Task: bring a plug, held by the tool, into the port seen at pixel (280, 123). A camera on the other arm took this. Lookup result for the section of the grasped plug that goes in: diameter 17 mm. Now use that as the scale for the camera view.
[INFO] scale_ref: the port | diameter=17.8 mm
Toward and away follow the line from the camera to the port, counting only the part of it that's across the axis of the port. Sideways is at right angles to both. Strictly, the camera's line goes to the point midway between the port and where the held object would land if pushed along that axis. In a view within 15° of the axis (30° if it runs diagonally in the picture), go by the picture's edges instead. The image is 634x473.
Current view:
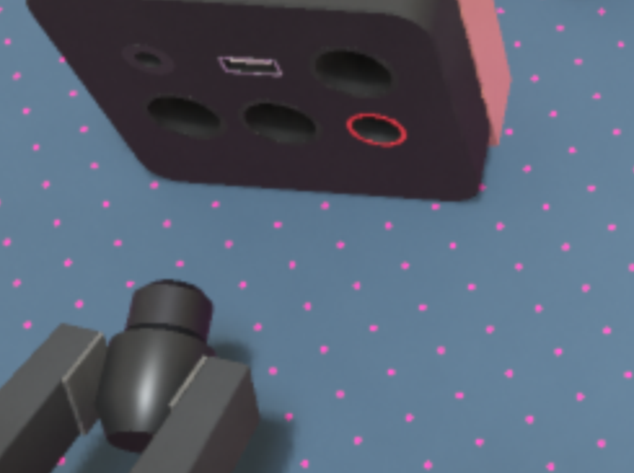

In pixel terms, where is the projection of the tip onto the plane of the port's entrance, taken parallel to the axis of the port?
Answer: (237, 93)
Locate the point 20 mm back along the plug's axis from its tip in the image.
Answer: (157, 375)
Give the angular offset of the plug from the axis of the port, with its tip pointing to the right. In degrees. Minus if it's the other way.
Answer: -4
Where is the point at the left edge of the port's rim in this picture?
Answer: (244, 112)
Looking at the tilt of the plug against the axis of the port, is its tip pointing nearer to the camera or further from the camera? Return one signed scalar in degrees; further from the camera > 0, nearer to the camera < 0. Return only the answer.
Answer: 3
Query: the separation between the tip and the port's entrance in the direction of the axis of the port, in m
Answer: 0.0530 m
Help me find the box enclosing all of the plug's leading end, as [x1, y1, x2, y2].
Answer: [147, 279, 203, 303]
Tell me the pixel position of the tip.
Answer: (175, 291)
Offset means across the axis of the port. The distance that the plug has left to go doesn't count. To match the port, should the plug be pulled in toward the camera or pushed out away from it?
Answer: Pushed out
